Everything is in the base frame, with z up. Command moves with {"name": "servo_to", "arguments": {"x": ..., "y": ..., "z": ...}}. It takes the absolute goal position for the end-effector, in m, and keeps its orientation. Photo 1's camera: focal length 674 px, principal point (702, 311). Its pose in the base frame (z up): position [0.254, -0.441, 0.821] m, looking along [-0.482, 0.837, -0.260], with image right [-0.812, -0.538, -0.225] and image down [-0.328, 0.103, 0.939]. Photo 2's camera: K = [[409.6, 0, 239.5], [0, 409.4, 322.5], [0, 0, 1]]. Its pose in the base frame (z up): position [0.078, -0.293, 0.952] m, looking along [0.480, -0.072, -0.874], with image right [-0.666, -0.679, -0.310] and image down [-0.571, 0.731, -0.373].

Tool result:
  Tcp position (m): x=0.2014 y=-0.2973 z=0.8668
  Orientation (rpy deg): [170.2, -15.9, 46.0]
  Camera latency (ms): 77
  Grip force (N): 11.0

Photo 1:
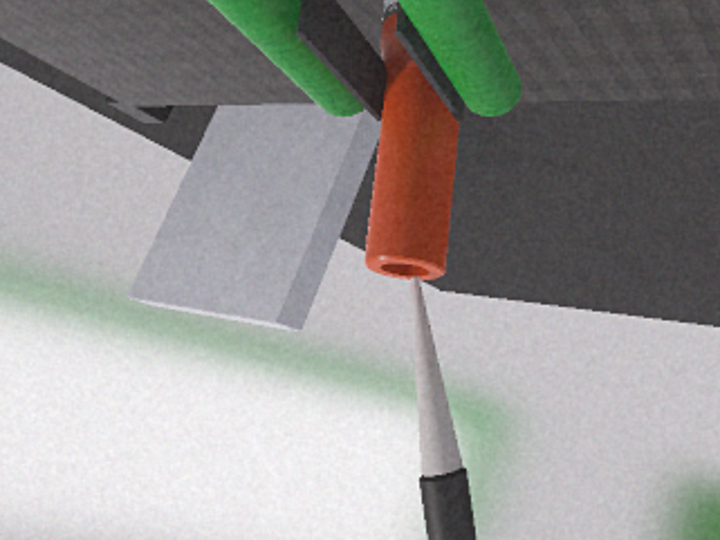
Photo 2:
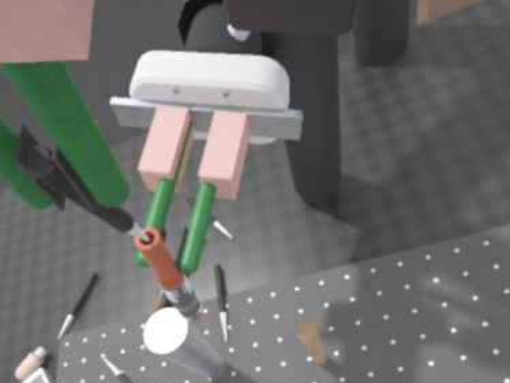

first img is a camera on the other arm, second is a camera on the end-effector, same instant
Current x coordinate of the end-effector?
0.2014
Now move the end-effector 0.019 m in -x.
{"name": "servo_to", "arguments": {"x": 0.1824, "y": -0.2973, "z": 0.8668}}
